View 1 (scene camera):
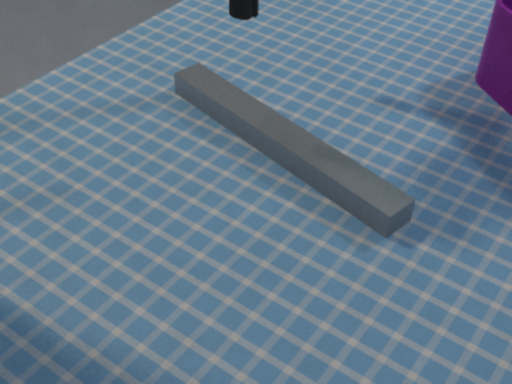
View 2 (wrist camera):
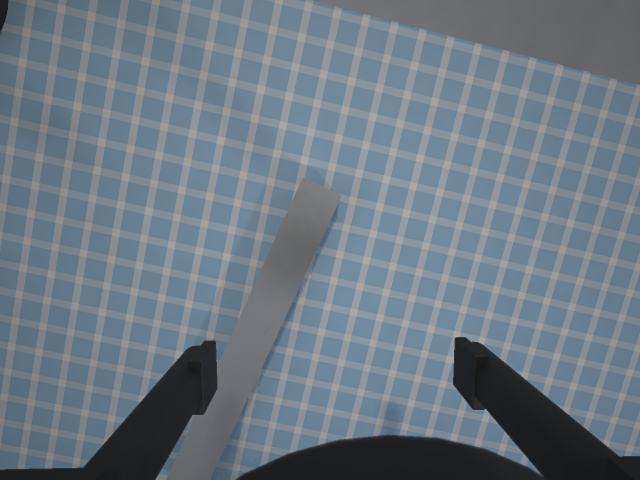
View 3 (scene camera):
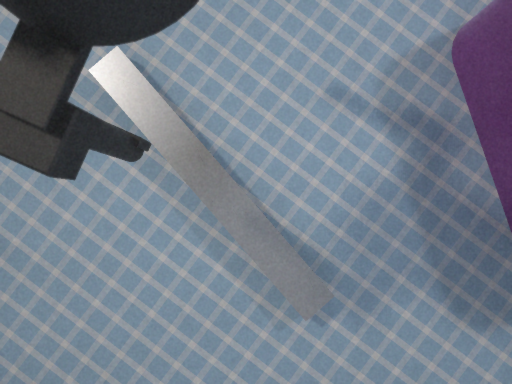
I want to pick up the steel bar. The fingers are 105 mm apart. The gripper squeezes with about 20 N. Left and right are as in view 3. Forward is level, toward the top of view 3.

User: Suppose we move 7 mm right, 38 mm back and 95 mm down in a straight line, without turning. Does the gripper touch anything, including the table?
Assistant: No.
